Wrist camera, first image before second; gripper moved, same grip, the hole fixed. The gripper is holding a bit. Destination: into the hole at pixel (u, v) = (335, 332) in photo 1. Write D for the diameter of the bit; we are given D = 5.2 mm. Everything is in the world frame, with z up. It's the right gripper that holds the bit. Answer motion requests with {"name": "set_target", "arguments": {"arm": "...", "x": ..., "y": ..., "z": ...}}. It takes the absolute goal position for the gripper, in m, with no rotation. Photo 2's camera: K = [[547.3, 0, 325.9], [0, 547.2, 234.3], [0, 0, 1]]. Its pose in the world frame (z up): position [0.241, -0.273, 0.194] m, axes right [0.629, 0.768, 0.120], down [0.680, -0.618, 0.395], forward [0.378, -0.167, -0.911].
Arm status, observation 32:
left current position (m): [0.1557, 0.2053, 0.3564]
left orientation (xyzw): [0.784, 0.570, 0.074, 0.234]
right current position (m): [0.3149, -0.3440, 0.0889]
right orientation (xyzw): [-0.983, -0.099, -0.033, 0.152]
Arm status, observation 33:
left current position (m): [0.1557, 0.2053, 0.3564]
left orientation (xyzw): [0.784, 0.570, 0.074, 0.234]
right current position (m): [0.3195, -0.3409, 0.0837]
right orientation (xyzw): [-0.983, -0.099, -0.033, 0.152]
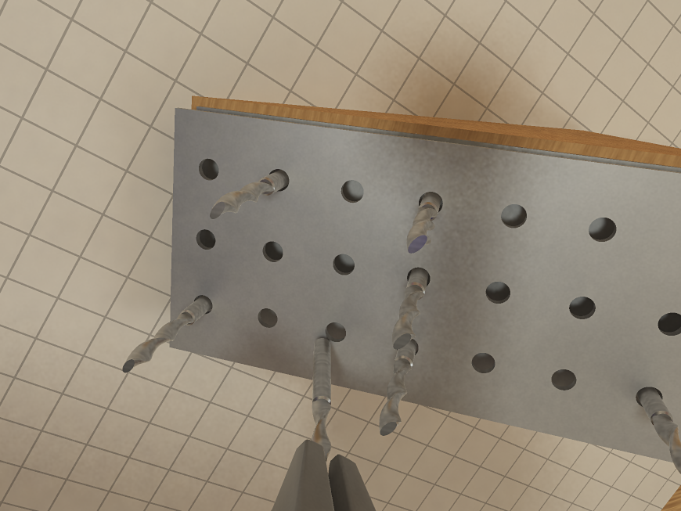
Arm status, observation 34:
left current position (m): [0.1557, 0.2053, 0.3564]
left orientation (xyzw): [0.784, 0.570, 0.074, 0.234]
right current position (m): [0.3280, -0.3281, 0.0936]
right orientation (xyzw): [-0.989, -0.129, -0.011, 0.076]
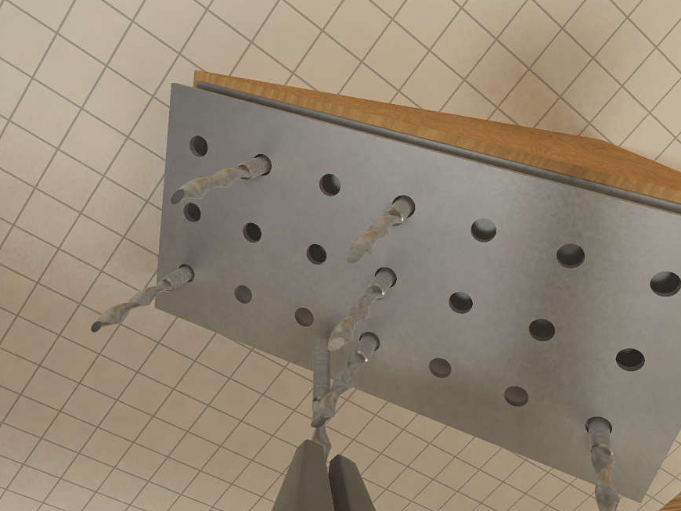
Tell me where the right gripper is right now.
[0.3280, -0.3281, 0.0936]

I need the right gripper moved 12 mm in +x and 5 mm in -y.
{"name": "set_target", "arguments": {"arm": "right", "x": 0.3400, "y": -0.3331, "z": 0.0936}}
